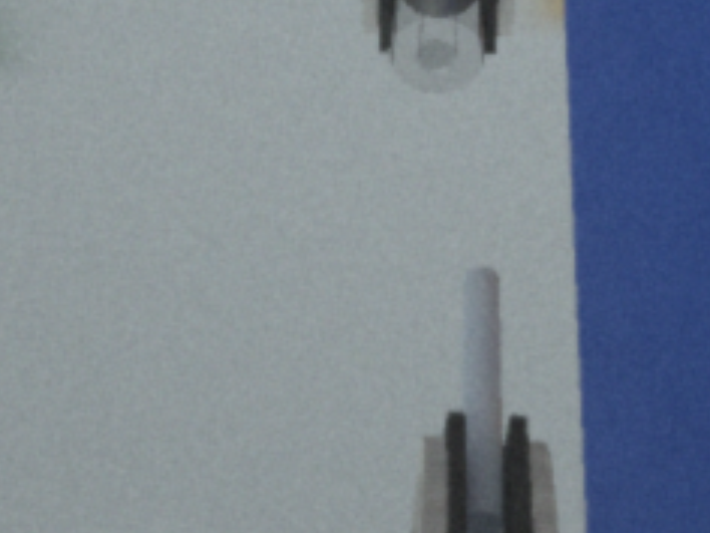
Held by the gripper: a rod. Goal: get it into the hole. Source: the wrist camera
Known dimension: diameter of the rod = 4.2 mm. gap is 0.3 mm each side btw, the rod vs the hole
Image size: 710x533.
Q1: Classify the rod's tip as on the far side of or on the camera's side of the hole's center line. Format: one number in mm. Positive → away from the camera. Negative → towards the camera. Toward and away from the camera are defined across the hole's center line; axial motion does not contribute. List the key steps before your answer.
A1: Tip at (481, 280), hole at (436, 56)
Gap along the axis ≈ 21.3 mm
Pushed straight in, it lands at (479, 149)
Its miss has a component of 91.8 px away from the camera
Scale that way ≈ 5.95 px/mm
Offset = 91.8 / 5.95 = 15.4 mm
=> 15.4
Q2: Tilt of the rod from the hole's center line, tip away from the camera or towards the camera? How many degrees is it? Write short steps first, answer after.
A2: If it were straight, the rod would be seen about 49° from end-on
It's seen about 43° from end-on
Its back end leans 49 - 43 = 6° towards the camera, so its tip points away from the camera
=> Away, 6 degrees
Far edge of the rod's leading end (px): (481, 294)
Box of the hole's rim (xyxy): [418, 42, 455, 71]
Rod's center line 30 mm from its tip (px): (481, 522)
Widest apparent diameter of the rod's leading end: 36 px
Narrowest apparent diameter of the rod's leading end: 28 px
